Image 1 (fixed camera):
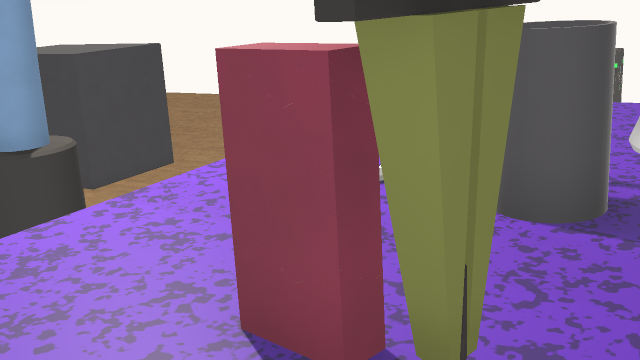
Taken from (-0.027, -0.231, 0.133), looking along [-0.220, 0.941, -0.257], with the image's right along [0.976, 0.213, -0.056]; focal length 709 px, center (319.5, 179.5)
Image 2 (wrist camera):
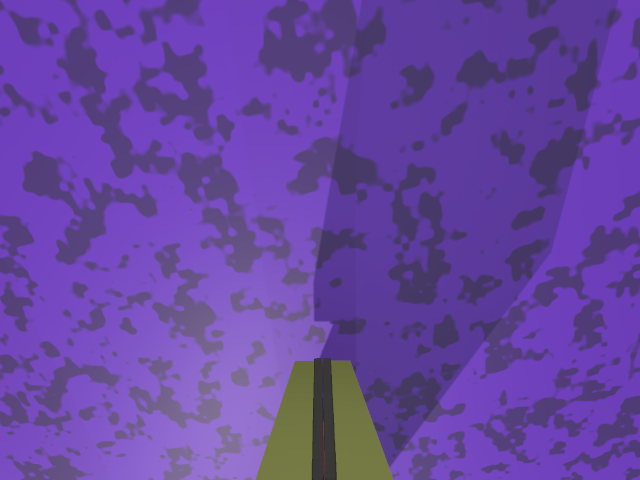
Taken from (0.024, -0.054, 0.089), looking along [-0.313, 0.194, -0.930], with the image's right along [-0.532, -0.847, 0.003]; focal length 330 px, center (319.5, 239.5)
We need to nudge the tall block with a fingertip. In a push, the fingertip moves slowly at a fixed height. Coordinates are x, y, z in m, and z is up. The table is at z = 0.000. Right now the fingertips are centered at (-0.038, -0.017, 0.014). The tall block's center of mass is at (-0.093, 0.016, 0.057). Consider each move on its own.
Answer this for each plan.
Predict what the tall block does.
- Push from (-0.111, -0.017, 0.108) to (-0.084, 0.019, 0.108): It starts to tip over.
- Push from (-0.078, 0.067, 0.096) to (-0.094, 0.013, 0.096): It starts to tip over.
